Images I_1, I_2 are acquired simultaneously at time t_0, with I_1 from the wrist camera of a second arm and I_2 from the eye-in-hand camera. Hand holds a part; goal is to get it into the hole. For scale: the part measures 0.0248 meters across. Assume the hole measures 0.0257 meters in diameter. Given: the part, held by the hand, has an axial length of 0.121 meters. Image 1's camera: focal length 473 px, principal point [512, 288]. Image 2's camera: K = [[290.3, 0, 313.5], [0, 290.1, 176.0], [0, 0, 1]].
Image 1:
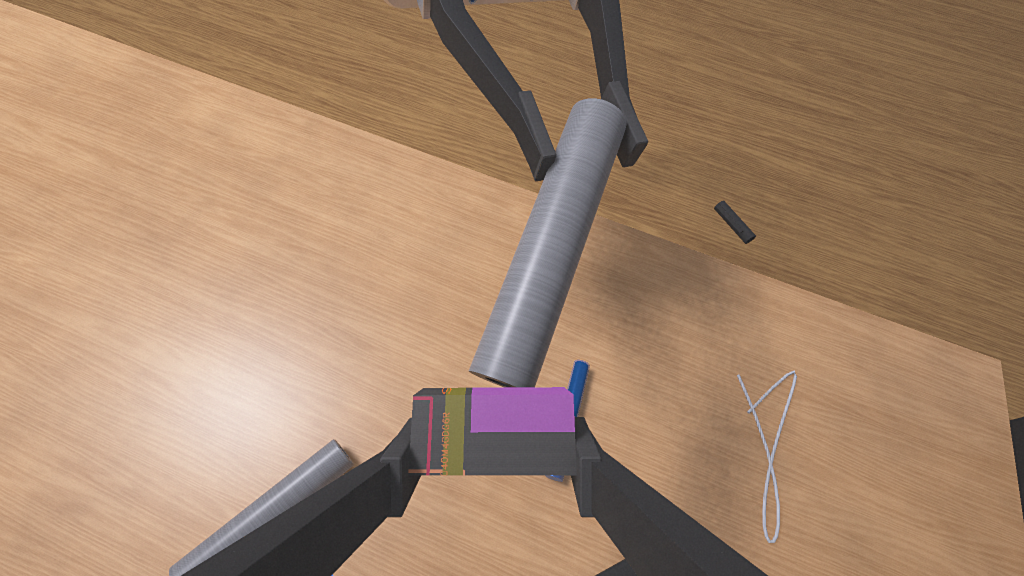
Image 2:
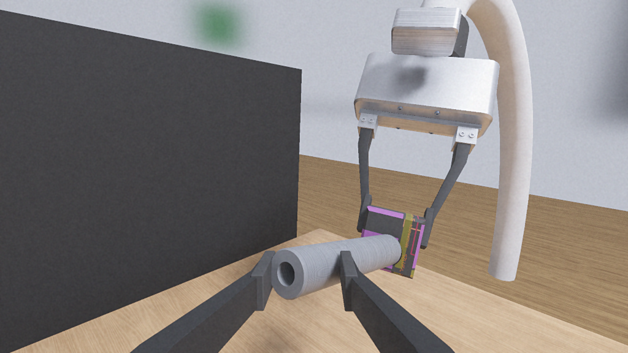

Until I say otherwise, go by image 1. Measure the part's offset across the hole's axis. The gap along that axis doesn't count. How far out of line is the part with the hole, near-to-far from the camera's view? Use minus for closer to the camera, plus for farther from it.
-3 mm

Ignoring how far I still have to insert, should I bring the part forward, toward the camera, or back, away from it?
I should bring it back.

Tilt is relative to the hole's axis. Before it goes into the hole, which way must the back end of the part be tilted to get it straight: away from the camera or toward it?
The back end must be tilted 2° away from the camera.

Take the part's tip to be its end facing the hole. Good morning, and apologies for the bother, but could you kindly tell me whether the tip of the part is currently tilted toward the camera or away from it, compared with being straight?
Away

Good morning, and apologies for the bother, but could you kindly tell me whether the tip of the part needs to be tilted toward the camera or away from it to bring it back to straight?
Toward

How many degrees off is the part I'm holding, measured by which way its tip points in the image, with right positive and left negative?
-21°
